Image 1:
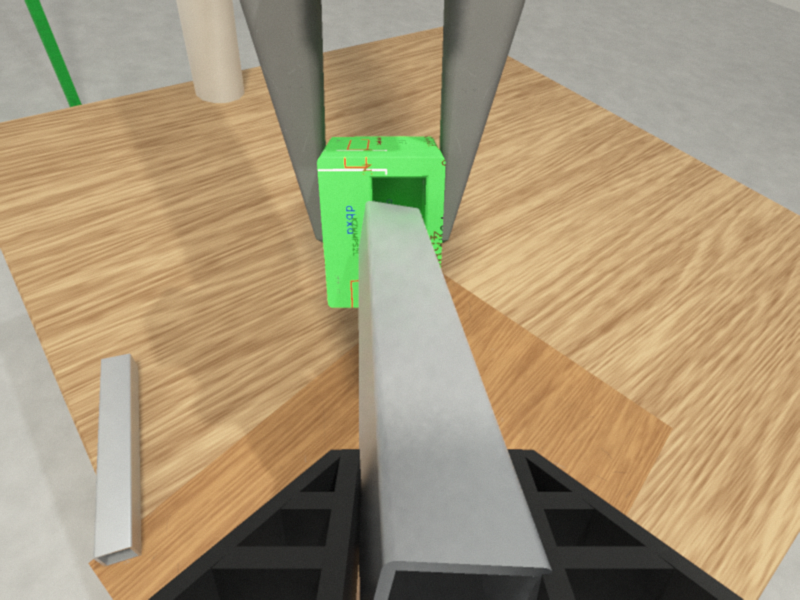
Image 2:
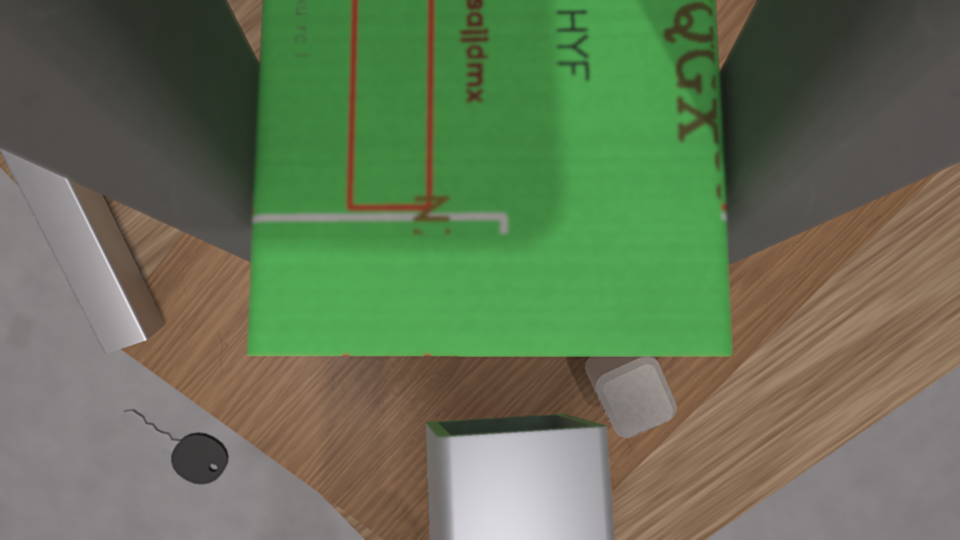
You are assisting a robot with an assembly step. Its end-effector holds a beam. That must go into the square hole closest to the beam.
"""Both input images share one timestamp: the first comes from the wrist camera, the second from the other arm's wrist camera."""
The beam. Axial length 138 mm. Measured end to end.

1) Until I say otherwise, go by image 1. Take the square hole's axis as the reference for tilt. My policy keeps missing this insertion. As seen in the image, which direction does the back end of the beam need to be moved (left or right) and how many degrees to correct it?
Left, 3 degrees
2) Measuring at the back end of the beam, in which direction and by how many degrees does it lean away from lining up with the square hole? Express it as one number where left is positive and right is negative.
-3°
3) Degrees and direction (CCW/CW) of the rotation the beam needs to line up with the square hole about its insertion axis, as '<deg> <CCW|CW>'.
10 CCW
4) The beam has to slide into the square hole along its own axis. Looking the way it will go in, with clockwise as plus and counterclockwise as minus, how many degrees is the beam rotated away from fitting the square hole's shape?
+10°
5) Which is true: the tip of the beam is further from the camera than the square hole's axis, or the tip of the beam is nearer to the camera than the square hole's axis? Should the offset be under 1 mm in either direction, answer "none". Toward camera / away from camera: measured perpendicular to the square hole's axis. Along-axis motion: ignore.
Further
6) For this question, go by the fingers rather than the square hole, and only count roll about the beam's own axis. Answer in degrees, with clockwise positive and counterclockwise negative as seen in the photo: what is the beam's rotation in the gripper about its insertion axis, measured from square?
+10°
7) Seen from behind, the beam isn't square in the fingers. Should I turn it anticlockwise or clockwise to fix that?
anticlockwise
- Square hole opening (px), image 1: (399, 205)
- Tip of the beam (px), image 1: (388, 230)
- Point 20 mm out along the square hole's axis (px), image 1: (400, 222)
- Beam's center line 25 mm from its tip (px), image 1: (393, 256)
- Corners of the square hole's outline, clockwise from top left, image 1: (371, 178), (426, 177), (425, 230), (372, 230)
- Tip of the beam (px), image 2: (508, 424)
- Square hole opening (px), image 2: (543, 355)
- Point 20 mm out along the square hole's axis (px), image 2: (545, 531)
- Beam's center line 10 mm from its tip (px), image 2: (513, 505)
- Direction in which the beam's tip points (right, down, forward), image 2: [-0.05, -0.99, 0.13]
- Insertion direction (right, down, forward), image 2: [0.00, -0.99, 0.13]
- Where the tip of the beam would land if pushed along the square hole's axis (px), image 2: (508, 355)
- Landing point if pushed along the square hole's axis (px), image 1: (388, 223)
